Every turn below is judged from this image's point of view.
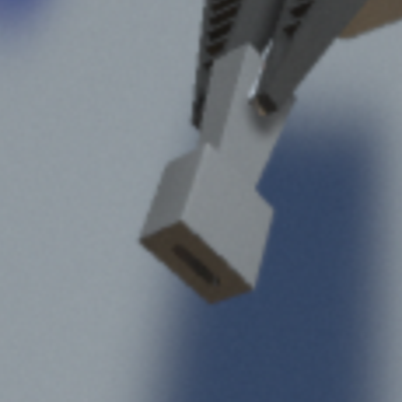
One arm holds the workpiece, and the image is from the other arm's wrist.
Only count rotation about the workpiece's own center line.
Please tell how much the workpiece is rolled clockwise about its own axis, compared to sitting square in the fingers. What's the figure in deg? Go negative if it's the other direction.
-2
